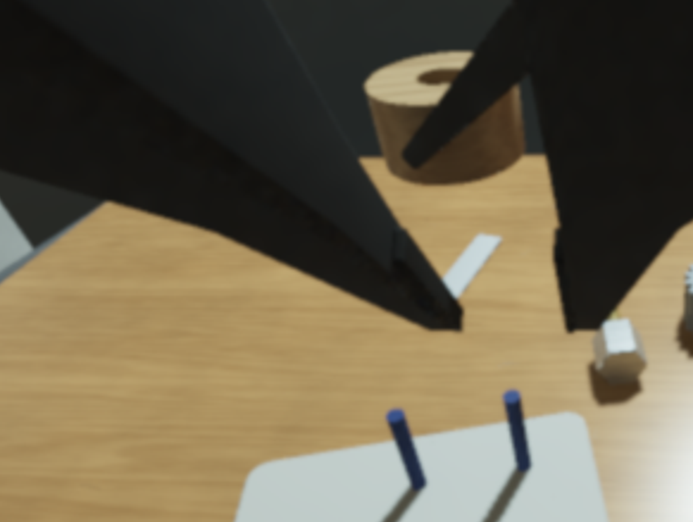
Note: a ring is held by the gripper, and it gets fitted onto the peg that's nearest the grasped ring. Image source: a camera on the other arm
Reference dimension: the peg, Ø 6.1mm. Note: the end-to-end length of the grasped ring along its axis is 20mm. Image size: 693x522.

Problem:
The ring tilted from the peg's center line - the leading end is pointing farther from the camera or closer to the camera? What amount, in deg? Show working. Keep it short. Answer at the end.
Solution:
Leading end at (456, 154)
20 mm back along its center line: (441, 76)
If it were straight, that would be at (441, 76)
The difference has a component of 0.0 px farther from the camera
At about 1.36 px/mm, that's 0.0 / 1.36 = 0.0 mm
Its tail end leans asin(0.0 / 20) = 0° that way
=> 0°
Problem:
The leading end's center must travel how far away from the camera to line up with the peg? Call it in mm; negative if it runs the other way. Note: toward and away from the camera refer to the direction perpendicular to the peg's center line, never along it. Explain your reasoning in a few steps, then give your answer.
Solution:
Leading end at (456, 154), peg at (511, 396)
Gap along the axis ≈ 86.2 mm
Pushed straight on, it lands at (501, 387)
Its miss has a component of 10.2 px farther from the camera
Scale that way ≈ 2.05 px/mm
Offset = 10.2 / 2.05 = 5.0 mm
=> -5.0
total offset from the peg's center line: 5.8 mm
